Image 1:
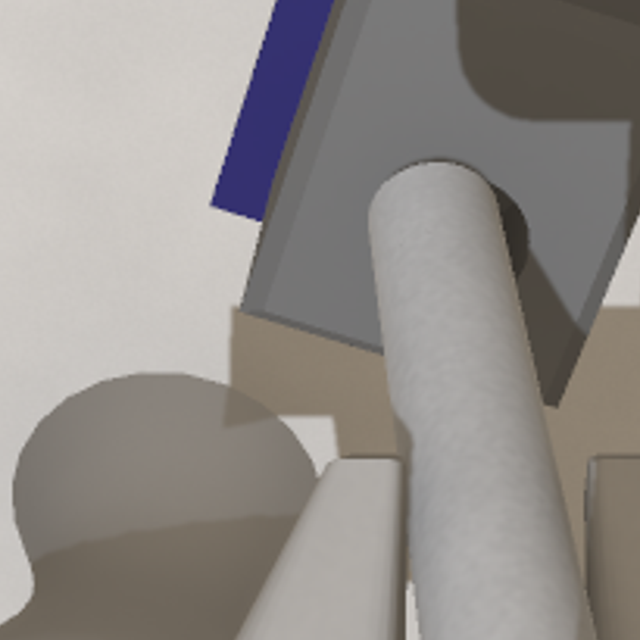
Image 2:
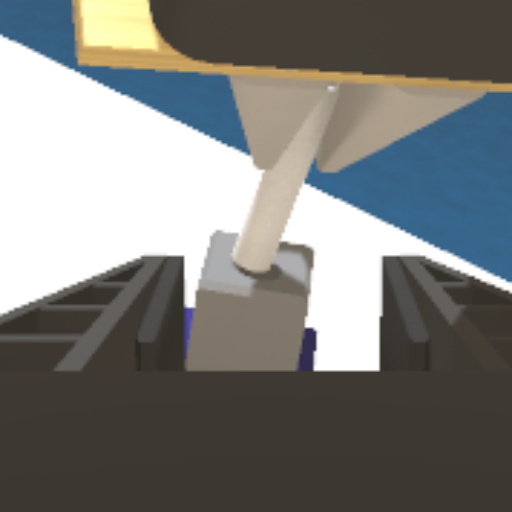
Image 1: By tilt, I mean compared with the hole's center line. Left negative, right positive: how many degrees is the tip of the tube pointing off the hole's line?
-8°
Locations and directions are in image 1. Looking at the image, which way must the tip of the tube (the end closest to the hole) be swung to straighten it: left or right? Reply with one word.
right
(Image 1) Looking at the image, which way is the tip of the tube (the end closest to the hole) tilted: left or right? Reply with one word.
left
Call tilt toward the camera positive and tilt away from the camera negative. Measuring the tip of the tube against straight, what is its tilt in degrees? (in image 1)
+9°
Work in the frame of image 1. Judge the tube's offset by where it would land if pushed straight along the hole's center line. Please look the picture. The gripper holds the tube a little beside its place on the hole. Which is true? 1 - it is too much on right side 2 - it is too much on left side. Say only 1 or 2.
2
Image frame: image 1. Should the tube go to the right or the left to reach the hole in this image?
The right
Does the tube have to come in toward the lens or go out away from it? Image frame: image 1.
out
